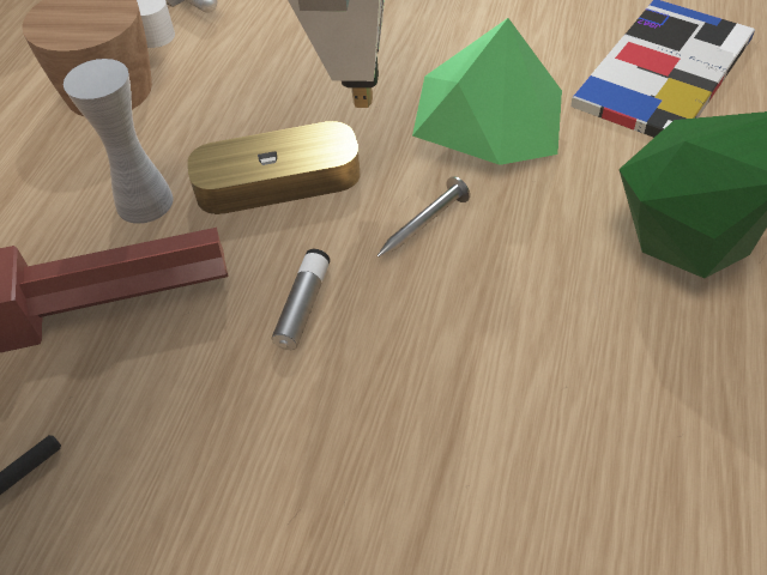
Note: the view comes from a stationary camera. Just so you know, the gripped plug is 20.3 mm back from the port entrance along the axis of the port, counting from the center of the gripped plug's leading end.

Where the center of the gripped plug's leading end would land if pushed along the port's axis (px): (365, 138)
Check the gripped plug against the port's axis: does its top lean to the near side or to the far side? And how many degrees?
1° to the near side
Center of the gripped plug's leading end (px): (362, 102)
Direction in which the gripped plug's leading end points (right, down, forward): [0.06, 0.60, 0.80]
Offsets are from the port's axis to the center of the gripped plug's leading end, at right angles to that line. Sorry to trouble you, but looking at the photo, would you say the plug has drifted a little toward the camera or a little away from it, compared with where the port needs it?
away
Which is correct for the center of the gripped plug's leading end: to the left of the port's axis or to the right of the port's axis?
Right
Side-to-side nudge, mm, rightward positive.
-44 mm
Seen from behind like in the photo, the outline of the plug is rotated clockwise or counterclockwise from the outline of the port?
clockwise
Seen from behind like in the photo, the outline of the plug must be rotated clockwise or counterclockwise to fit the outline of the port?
counterclockwise
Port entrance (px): (268, 158)
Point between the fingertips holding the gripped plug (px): (356, 62)
